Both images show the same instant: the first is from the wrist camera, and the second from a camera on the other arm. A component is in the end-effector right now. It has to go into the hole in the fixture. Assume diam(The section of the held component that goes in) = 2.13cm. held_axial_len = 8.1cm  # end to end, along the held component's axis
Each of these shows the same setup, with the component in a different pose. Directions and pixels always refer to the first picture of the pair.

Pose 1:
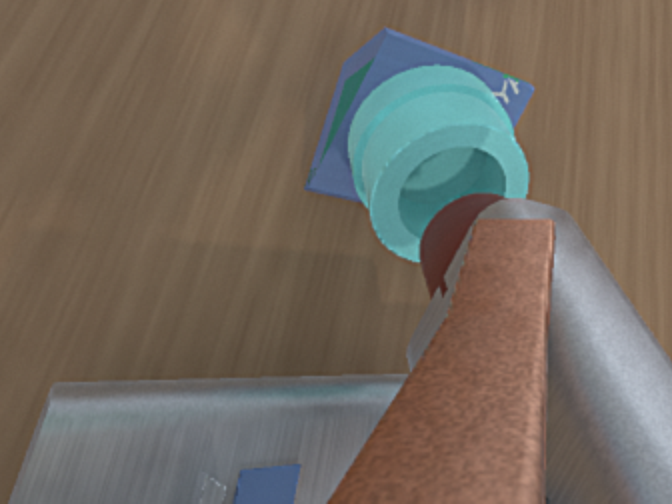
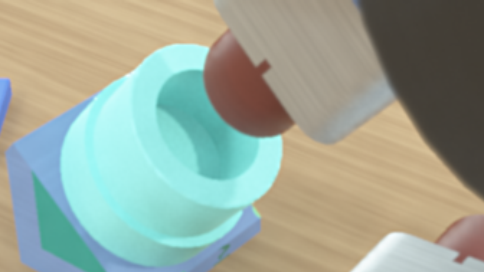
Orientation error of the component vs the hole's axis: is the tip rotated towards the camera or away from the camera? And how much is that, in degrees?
0°
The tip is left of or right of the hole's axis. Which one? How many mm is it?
0 mm
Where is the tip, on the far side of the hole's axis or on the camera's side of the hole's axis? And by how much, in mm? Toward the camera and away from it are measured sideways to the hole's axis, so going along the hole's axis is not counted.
0 mm
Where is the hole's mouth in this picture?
(454, 195)
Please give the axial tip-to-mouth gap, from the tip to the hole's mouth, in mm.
15

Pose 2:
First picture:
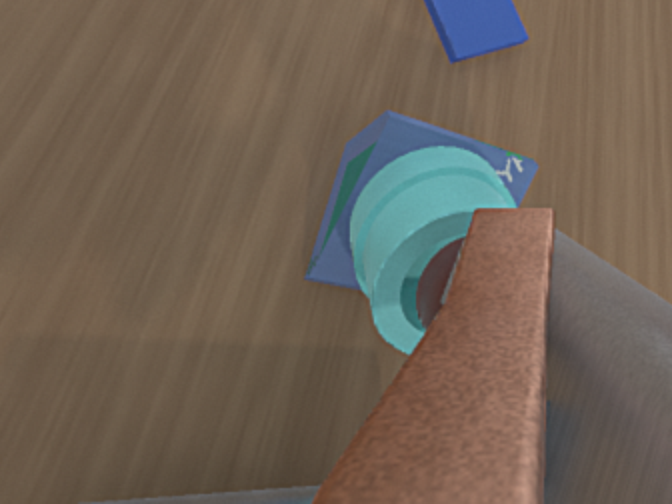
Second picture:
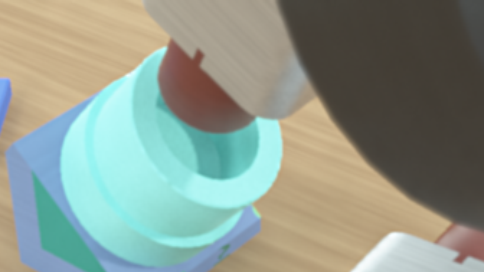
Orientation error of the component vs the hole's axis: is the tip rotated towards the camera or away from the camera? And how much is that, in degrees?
13° away
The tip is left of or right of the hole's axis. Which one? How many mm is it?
2 mm right
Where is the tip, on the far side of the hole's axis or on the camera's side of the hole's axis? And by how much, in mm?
5 mm to the camera's side
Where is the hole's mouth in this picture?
(457, 285)
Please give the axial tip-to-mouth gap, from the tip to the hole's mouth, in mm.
8

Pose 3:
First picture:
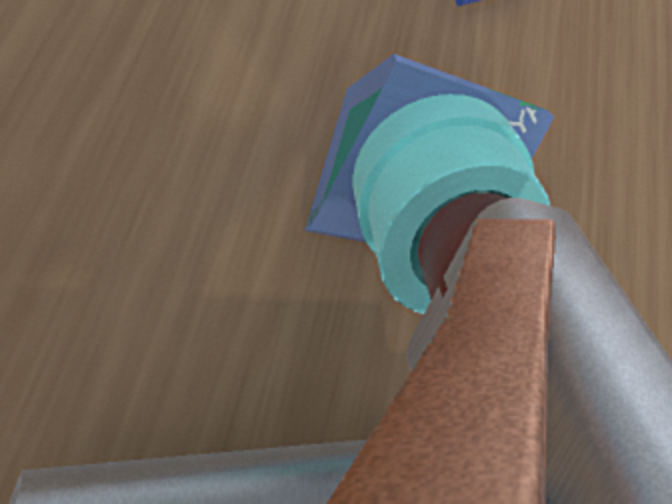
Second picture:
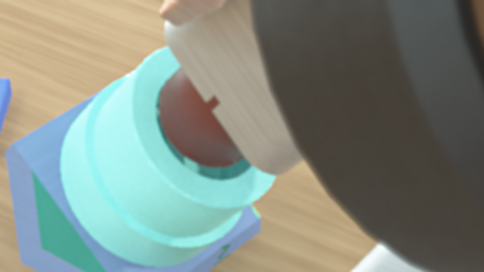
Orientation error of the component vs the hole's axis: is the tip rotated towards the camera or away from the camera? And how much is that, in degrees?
0°
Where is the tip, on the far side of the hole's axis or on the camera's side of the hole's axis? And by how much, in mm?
1 mm to the camera's side
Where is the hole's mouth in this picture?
(471, 242)
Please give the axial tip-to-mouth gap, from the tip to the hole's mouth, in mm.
0

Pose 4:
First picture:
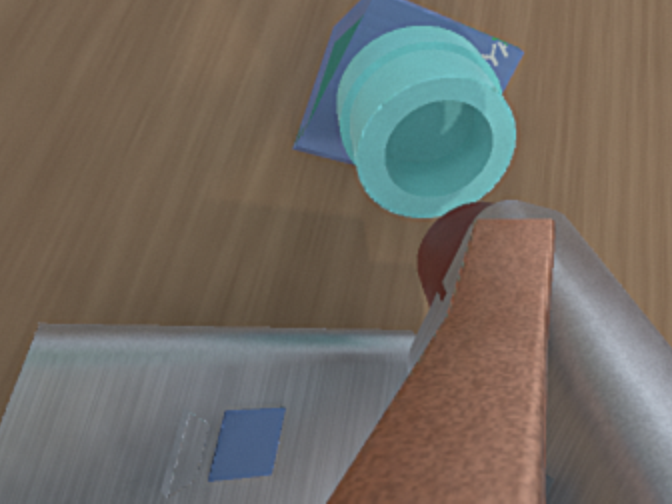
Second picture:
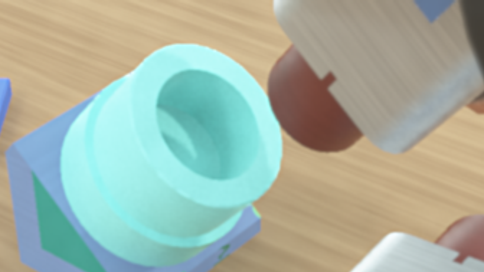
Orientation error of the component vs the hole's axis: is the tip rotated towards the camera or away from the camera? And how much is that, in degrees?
4° away
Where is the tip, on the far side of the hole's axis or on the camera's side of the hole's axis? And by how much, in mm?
11 mm to the far side
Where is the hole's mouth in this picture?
(440, 149)
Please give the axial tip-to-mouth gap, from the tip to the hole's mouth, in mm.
20
